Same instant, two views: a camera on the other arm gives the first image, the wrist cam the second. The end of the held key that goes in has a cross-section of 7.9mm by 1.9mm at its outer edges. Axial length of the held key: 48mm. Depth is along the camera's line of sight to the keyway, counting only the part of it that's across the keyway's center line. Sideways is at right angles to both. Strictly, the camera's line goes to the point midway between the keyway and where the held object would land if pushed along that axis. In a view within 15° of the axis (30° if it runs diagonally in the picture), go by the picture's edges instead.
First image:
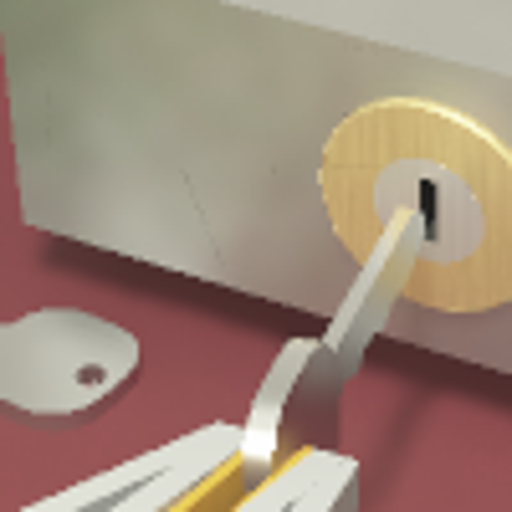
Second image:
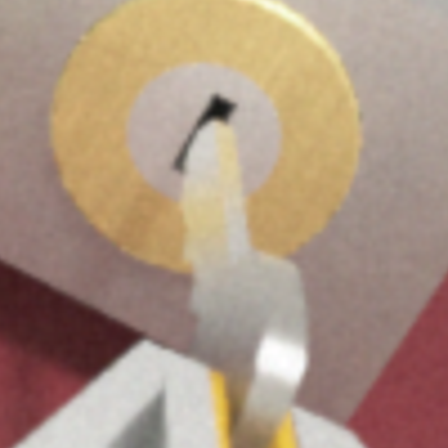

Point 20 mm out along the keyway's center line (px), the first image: [346, 309]
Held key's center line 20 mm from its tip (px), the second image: [214, 257]
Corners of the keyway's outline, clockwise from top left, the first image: [419, 177], [438, 182], [437, 243], [418, 238]
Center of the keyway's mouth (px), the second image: [203, 136]
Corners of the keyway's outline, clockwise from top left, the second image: [214, 91], [238, 104], [193, 179], [170, 167]
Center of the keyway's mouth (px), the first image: [428, 210]
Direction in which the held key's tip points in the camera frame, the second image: [-0.03, -0.39, 0.92]
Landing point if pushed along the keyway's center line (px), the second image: [205, 133]
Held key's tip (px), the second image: [202, 146]
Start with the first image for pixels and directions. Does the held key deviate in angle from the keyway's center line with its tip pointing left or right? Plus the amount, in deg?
Left, 7°
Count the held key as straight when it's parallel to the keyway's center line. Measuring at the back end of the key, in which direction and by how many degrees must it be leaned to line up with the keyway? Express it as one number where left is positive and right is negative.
+7°
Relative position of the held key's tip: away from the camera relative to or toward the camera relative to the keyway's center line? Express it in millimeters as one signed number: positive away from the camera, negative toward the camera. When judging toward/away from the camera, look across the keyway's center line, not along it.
0
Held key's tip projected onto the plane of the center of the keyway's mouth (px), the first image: [428, 209]
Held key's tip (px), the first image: [416, 223]
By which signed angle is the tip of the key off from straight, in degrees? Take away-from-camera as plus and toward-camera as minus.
+5°
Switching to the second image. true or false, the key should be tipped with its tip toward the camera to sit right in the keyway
false
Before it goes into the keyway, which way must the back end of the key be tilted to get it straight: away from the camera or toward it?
The back end must be tilted 2° toward the camera.
